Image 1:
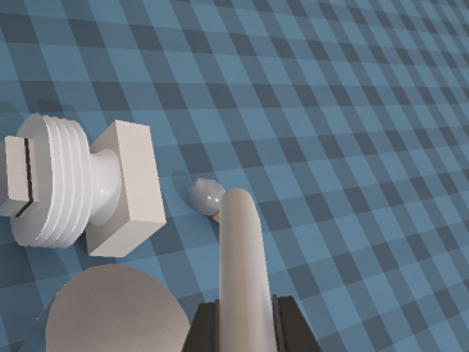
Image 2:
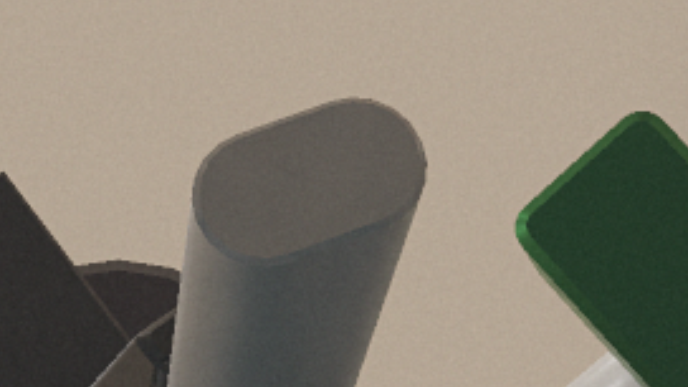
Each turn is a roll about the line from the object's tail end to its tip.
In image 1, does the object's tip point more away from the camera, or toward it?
Away

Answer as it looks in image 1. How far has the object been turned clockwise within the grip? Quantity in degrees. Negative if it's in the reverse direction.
-15
